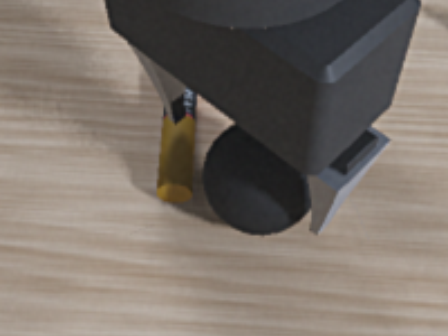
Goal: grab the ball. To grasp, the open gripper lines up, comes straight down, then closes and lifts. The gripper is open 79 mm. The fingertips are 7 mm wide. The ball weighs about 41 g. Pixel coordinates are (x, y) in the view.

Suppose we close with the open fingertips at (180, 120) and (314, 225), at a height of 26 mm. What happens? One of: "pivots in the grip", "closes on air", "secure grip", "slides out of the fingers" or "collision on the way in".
secure grip
